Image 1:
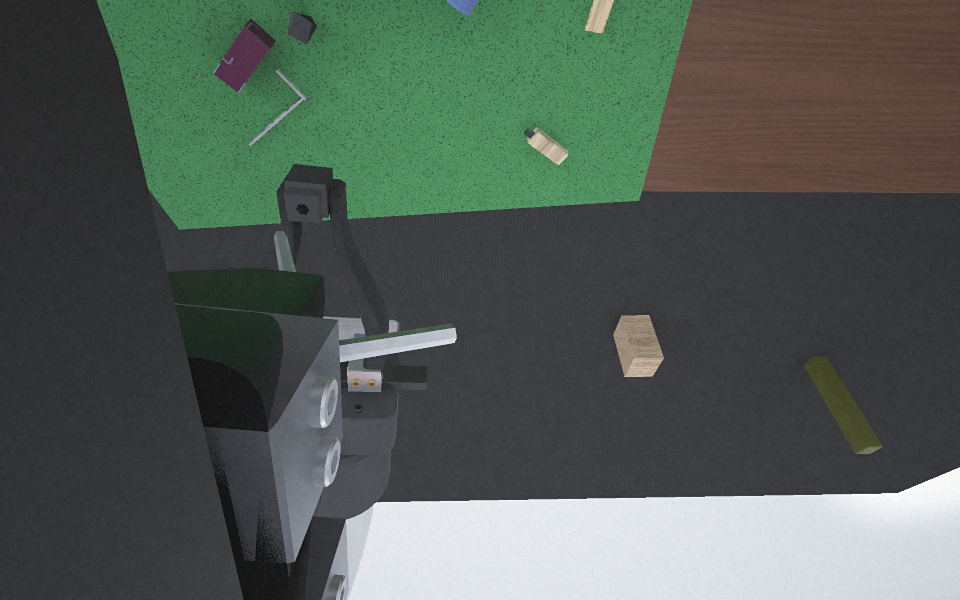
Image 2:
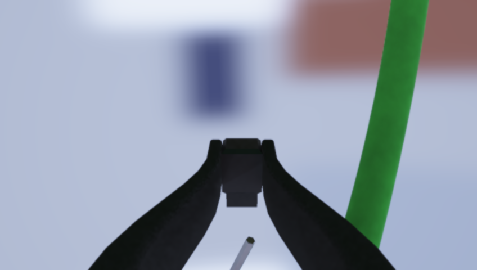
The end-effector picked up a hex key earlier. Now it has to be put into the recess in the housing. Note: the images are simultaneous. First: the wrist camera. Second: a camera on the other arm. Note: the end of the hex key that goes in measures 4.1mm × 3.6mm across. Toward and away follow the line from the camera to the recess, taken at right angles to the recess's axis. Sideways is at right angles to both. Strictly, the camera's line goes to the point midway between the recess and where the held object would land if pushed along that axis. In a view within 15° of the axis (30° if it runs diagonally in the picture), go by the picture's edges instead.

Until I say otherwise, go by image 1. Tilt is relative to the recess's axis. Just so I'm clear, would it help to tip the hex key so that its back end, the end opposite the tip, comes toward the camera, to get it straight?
No
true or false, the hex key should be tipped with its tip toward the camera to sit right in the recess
true
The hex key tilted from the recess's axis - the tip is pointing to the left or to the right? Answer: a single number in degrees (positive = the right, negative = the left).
-9
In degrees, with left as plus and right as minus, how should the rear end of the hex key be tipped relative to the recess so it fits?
+9°
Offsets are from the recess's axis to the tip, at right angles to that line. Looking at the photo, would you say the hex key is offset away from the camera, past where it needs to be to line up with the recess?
Yes
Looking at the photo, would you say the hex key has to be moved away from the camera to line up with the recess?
No
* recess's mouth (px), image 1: (302, 209)
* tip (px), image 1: (280, 236)
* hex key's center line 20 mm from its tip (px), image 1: (283, 253)
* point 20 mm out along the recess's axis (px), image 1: (289, 238)
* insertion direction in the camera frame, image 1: [-0.08, -0.66, 0.75]
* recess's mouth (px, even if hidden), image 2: (241, 200)
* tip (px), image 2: (251, 240)
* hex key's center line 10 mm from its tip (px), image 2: (243, 254)
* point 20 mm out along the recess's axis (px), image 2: (241, 244)
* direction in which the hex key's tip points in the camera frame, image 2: [0.32, -0.76, -0.57]
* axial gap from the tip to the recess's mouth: 17.2 mm
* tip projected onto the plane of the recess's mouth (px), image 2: (251, 202)
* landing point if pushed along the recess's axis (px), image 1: (292, 211)
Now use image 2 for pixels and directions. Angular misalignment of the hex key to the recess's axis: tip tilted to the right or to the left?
right
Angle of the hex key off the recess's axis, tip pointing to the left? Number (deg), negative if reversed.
-19
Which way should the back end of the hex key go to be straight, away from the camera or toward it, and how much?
Toward the camera, 17 degrees.
